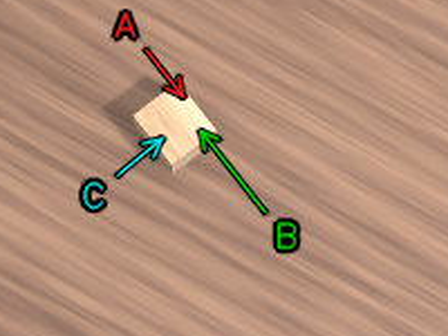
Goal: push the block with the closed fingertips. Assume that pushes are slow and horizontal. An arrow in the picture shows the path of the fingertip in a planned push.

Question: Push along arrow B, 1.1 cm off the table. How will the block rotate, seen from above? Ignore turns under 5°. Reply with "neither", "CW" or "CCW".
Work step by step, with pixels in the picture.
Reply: The push goes from (265, 212) to (200, 131).
In the picture, it goes mostly up.
The center of mass is at (175, 128).
The push's line passes right of the center of mass.
Pushing up, right of the center of mass, turns it counterclockwise.
Answer: CCW
